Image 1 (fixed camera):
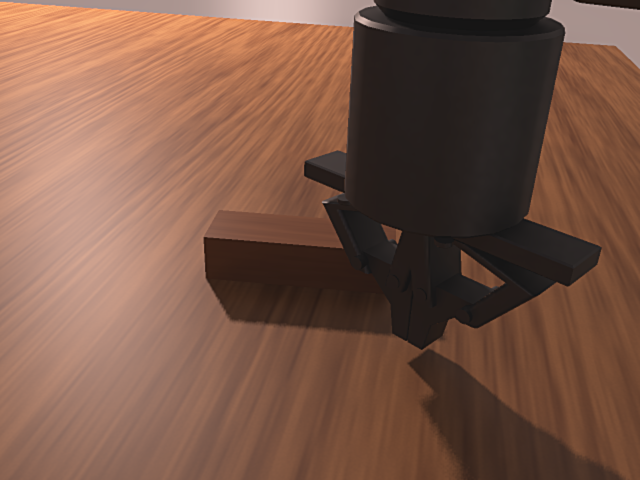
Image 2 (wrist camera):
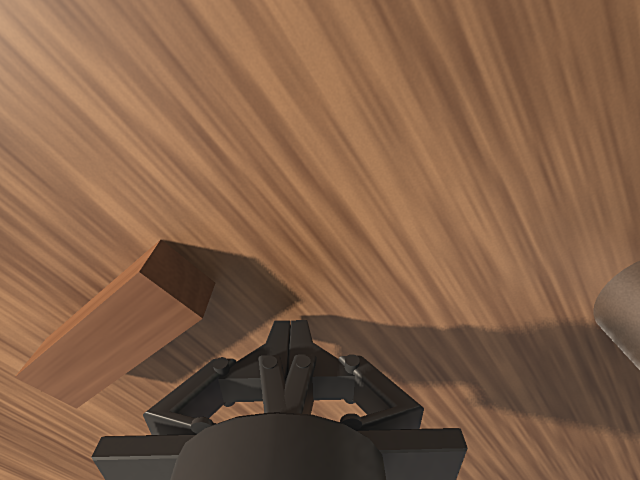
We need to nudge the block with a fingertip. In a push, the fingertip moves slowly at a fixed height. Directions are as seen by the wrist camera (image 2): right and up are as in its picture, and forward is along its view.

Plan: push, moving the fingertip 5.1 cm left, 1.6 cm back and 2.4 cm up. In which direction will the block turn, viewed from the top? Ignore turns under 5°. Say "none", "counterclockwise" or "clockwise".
counterclockwise

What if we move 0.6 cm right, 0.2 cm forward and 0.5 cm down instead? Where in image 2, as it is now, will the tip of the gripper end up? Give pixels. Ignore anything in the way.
(308, 344)

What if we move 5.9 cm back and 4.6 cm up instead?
(269, 180)

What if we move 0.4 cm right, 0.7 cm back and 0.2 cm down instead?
(300, 343)
